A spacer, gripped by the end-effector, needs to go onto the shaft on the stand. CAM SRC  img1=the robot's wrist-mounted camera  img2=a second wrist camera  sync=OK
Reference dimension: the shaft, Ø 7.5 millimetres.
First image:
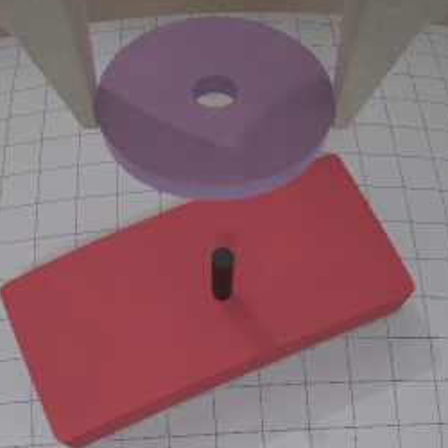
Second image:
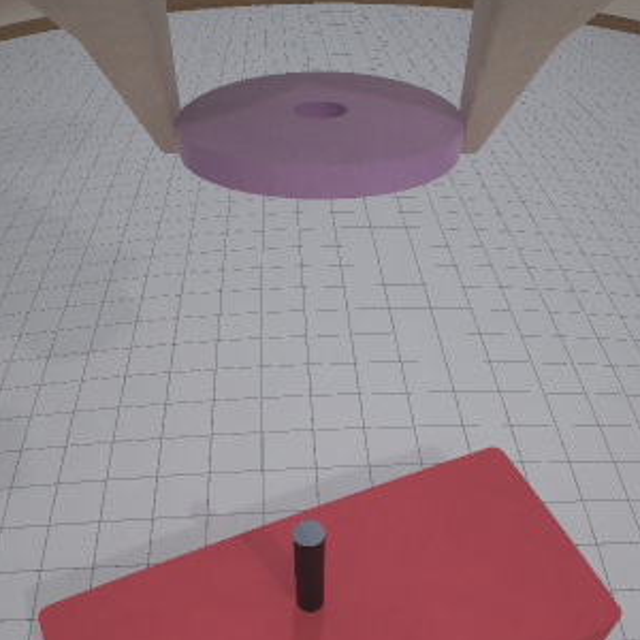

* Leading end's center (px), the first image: x=215, y=108
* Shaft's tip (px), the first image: x=222, y=257
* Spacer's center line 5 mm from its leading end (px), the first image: x=215, y=91
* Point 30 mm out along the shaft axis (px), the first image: x=224, y=212
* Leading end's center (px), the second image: x=319, y=140
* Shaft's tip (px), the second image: x=308, y=533
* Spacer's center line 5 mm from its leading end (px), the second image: x=319, y=111
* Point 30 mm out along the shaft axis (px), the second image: x=306, y=443
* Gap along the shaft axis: 88.3 mm
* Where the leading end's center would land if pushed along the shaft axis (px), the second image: x=319, y=498
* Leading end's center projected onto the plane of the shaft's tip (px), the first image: x=215, y=285

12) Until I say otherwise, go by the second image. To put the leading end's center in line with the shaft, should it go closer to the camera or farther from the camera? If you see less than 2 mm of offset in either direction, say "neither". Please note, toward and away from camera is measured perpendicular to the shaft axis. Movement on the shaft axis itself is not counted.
Closer

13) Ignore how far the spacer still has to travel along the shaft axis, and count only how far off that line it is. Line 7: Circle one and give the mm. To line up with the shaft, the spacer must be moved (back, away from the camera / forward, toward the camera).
Forward, toward the camera, 10.1 mm

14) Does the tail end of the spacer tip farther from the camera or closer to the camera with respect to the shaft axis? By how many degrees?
0°
